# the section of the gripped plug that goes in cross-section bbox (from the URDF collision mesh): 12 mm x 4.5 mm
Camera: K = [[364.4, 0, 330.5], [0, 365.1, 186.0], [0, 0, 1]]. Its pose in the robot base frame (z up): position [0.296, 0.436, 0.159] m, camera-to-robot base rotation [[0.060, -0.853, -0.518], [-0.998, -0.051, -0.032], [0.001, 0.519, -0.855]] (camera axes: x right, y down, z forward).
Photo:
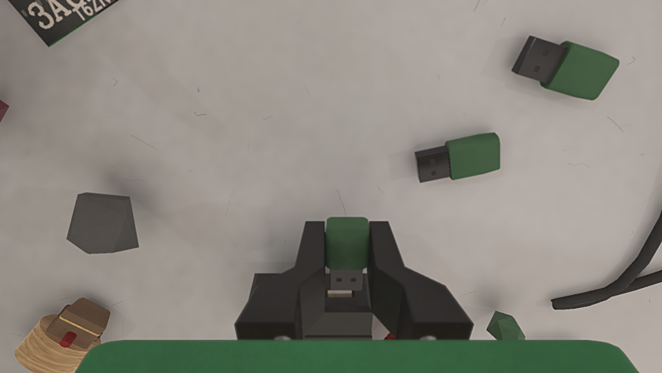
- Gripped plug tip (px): (345, 286)
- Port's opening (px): (339, 292)
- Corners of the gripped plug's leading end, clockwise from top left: (330, 281), (360, 281), (361, 290), (330, 290)
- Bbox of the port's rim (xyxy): [323, 287, 356, 297]
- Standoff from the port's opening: 7.0 mm
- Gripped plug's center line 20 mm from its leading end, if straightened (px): (346, 246)
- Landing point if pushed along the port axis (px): (345, 299)
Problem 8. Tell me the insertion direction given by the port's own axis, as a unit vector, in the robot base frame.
[-1.00, -0.06, 0.00]
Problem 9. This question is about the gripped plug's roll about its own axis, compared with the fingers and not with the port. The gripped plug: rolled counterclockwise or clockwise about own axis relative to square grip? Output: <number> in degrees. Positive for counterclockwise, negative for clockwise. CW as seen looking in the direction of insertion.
0
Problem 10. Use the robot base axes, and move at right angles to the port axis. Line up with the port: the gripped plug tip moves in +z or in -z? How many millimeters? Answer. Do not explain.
3.5 mm -z
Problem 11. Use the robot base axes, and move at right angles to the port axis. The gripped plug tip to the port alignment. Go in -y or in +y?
+y
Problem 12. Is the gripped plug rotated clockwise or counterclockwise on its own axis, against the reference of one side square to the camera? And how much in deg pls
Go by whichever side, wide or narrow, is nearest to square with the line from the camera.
3° counterclockwise
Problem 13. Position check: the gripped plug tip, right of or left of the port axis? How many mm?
2.2 mm right
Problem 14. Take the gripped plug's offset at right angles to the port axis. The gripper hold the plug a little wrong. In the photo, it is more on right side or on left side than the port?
Right side
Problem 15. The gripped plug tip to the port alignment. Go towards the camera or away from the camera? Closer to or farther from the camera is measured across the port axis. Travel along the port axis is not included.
Away
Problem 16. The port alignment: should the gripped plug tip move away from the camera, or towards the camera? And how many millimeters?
3.4 mm away
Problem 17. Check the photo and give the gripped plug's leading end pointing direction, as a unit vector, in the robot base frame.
[-1.00, -0.06, 0.00]
